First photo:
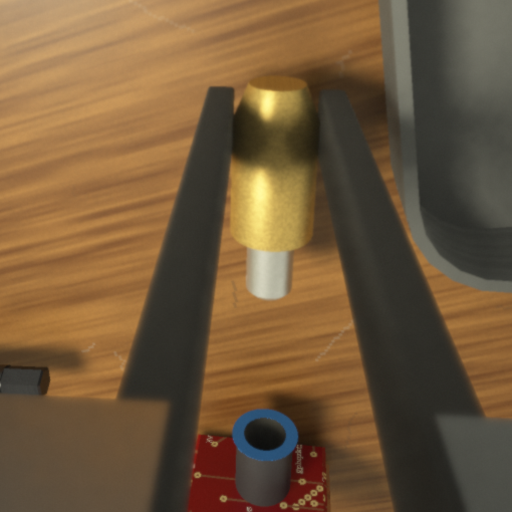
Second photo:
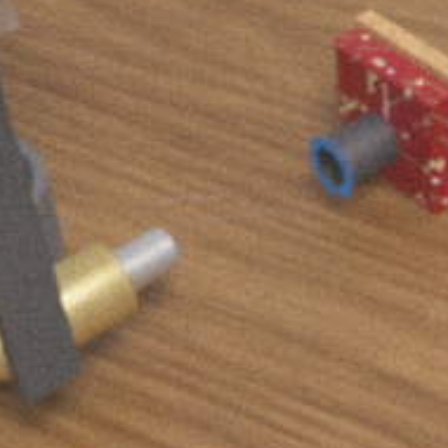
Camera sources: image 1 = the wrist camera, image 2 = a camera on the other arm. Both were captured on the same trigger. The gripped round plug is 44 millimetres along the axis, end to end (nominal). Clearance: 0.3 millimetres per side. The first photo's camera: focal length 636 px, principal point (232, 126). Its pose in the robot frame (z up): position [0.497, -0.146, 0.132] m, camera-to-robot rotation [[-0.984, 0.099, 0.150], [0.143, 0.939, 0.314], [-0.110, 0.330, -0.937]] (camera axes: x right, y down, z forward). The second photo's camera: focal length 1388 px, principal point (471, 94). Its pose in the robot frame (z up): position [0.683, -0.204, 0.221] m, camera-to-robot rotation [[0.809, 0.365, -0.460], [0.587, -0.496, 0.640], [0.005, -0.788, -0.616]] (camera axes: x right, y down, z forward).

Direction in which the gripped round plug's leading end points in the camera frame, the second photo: [0.71, -0.43, 0.56]
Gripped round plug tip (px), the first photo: (268, 291)
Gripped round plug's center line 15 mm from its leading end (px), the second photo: (109, 280)
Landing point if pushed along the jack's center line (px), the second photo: (330, 150)
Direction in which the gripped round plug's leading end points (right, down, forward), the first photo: [-0.02, 0.94, 0.33]
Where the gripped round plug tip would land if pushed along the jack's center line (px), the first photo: (261, 451)

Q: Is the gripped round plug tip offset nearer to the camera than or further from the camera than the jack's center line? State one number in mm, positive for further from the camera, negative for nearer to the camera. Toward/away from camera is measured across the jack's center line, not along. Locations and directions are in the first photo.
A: -5.2

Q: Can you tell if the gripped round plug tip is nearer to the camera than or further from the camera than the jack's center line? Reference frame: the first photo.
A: Nearer
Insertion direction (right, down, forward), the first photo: [-0.02, 0.94, 0.33]
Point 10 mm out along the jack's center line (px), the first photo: (266, 399)
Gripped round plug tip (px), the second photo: (171, 244)

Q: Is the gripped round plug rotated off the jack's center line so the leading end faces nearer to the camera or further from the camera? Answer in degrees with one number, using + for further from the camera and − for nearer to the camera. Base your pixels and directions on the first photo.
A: 0
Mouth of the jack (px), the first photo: (265, 433)
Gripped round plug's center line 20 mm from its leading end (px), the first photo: (272, 203)

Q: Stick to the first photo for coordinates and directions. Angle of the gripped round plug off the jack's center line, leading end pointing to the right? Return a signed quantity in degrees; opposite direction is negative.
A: 0
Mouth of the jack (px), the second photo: (330, 167)
